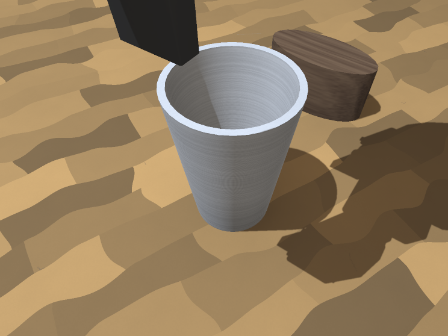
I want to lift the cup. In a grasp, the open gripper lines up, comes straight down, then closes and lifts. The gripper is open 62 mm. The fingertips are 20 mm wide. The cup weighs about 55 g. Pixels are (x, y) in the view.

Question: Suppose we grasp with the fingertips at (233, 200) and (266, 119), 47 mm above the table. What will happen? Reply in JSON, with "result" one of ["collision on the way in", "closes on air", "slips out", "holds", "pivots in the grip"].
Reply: {"result": "collision on the way in"}
